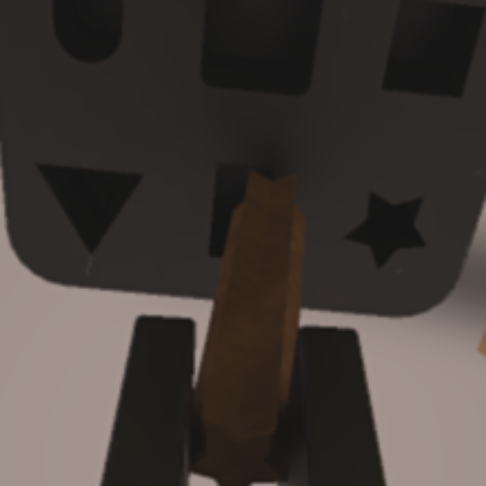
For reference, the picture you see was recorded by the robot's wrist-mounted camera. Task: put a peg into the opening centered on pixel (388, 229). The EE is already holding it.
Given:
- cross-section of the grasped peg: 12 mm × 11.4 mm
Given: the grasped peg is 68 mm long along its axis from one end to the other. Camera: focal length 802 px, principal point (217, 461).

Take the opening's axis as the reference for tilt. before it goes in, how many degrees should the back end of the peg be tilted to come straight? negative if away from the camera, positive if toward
-1.9°
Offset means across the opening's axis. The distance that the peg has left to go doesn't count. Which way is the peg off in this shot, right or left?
It's off to the left.
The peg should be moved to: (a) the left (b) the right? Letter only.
b
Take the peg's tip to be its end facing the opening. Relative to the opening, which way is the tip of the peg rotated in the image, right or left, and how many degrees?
Right, 3.7 degrees
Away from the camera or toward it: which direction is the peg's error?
Toward the camera.
